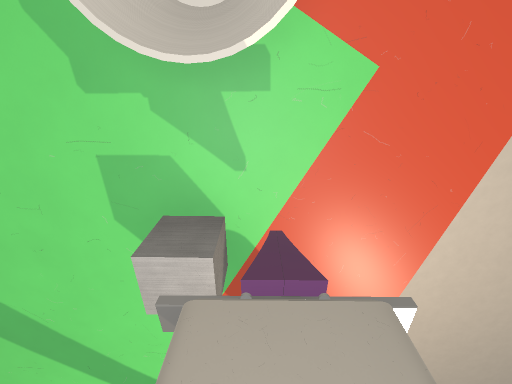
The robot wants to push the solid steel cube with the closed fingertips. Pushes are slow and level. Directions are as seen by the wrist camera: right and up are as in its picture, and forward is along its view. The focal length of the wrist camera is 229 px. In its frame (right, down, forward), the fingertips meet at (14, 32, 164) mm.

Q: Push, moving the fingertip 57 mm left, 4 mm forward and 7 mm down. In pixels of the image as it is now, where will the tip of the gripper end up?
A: (197, 244)

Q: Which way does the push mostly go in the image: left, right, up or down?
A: left

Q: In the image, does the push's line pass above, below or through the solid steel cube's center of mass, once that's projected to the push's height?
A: Above it

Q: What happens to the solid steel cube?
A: It slides, and turns counterclockwise by about 20° (seen from above).

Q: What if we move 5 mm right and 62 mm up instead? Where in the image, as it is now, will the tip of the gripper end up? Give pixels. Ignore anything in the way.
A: (283, 150)

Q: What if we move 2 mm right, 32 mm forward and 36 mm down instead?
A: (275, 270)
